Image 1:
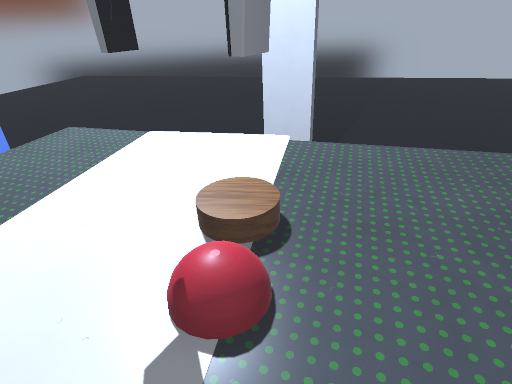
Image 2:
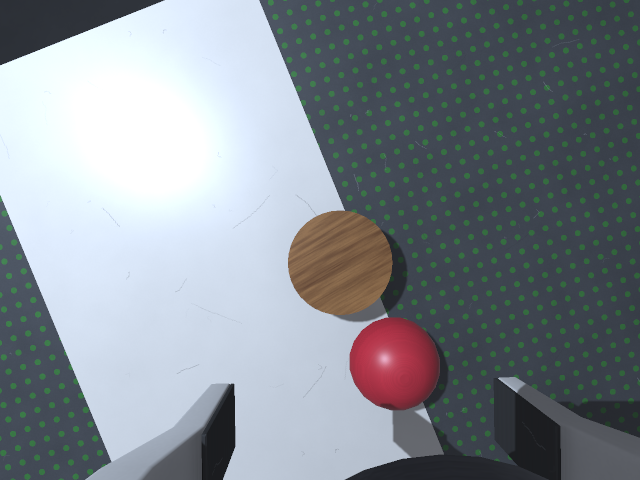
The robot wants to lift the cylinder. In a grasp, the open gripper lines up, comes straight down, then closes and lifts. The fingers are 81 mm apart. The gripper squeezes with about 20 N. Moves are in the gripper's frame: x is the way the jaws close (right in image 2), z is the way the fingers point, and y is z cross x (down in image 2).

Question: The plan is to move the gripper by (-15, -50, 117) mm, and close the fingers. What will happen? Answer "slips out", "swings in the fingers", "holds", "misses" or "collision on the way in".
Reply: collision on the way in

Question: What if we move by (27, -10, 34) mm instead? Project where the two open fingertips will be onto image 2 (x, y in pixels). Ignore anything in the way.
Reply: (319, 346) and (516, 342)

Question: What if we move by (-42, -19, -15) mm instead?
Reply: (62, 376) and (366, 369)
